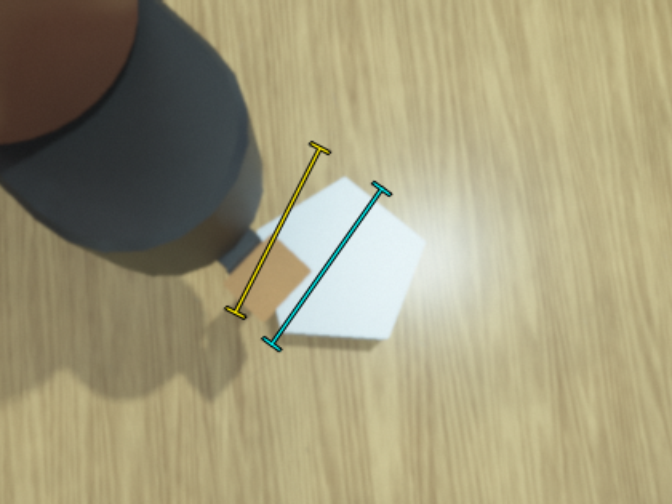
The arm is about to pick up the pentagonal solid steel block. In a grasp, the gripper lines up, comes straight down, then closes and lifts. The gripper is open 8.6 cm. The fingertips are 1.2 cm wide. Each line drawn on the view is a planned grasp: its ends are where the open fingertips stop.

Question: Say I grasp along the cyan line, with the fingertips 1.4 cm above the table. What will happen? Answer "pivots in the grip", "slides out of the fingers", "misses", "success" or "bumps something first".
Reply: success
